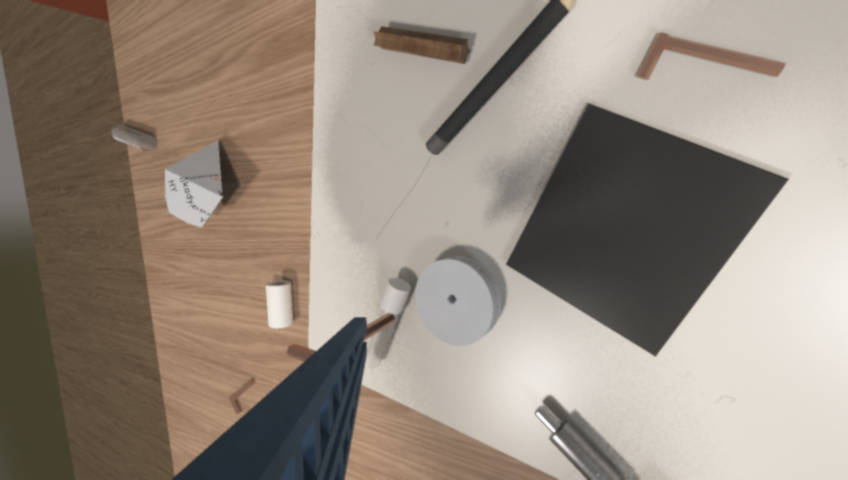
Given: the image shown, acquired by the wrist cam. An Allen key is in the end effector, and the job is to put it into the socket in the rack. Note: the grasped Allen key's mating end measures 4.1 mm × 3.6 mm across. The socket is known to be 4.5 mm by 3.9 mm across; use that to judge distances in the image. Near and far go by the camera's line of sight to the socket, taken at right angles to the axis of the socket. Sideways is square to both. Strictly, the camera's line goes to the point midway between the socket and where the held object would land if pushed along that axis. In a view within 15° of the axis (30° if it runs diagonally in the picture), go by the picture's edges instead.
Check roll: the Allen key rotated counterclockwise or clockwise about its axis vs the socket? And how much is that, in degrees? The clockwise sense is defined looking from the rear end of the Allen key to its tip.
Can't tell exactly from this view: somewhere between 25° clockwise and 6° counterclockwise. I'd look again from closer, or from another side.
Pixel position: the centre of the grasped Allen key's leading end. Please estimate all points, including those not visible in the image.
(391, 317)
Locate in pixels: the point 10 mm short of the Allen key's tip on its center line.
(373, 327)
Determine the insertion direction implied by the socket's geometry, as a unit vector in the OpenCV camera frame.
[0.54, -0.13, 0.83]
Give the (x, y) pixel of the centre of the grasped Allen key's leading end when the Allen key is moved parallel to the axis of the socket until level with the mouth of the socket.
(450, 289)
